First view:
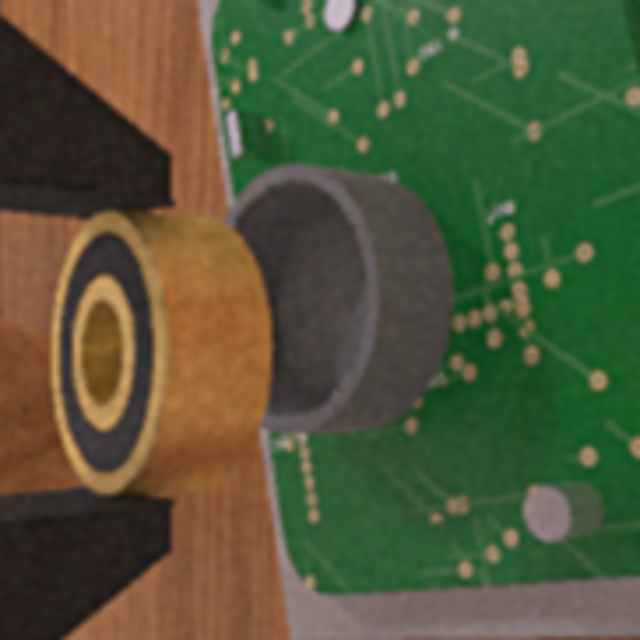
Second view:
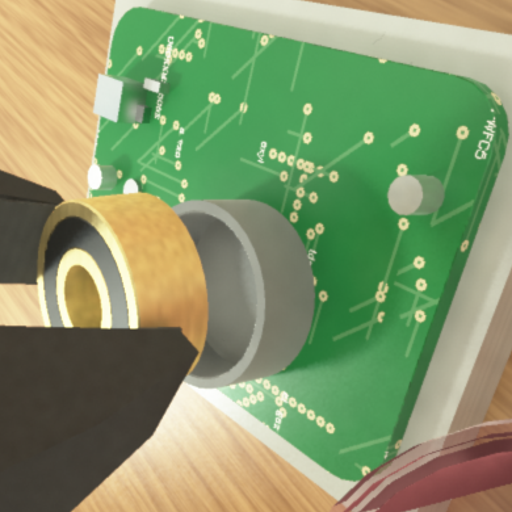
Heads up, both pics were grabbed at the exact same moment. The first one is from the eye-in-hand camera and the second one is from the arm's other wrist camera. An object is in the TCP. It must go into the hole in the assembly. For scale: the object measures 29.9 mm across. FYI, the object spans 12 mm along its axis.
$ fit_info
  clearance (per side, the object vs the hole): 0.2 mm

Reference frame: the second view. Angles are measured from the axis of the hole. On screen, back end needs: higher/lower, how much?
Higher, 4°
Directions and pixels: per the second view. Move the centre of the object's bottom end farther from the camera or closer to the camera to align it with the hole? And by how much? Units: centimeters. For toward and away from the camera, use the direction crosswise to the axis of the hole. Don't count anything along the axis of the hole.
1.06 cm farther
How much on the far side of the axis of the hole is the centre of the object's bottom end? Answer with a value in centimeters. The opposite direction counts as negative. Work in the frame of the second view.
-1.06
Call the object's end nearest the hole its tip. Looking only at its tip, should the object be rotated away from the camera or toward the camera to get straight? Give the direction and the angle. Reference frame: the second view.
Away from the camera, 4°
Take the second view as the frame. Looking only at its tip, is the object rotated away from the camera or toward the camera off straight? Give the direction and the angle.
Toward the camera, 4°
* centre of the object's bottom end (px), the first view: (198, 353)
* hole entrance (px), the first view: (282, 300)
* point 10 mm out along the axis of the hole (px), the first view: (218, 297)
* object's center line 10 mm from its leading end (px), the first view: (114, 352)
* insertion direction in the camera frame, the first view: [0.81, 0.00, 0.59]
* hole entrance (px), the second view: (195, 295)
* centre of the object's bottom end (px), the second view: (147, 289)
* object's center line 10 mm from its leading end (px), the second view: (91, 301)
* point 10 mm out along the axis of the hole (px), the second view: (152, 300)
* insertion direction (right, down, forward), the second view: [0.77, -0.10, 0.63]
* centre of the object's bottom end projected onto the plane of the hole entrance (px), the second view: (235, 280)
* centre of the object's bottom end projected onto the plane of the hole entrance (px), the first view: (326, 353)
